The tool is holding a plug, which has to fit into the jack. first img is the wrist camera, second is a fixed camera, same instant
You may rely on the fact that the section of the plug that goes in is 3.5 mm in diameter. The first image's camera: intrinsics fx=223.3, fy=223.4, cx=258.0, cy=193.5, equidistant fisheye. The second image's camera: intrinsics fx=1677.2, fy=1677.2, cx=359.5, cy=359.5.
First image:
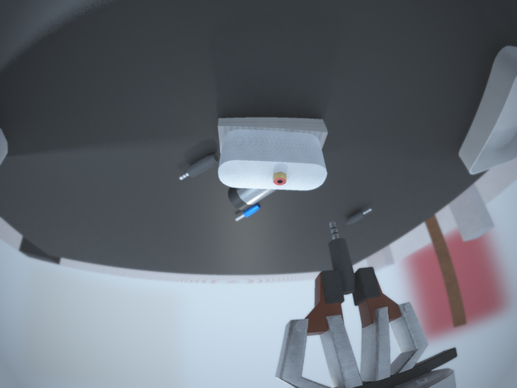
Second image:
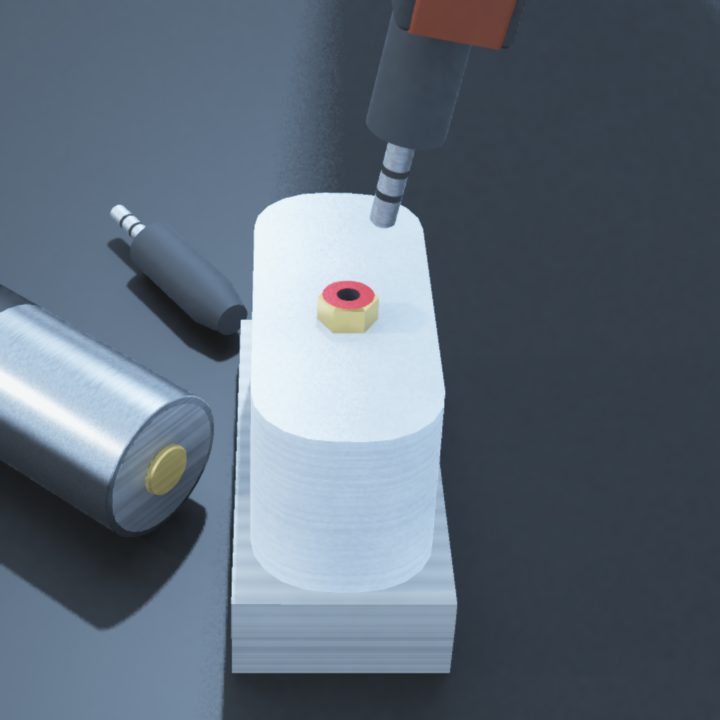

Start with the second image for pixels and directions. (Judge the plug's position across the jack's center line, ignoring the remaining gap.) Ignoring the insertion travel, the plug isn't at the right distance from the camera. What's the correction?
Move it farther from the camera.
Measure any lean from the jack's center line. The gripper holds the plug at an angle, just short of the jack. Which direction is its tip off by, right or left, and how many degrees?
Left, 10 degrees
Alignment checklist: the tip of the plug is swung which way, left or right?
left
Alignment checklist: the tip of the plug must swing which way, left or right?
right
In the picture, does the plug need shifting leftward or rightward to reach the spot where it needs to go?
It needs shifting leftward.
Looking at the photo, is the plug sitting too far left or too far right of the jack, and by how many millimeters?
Too far right, 4.2 mm
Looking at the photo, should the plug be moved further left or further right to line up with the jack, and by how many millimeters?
Further left, 4.2 mm
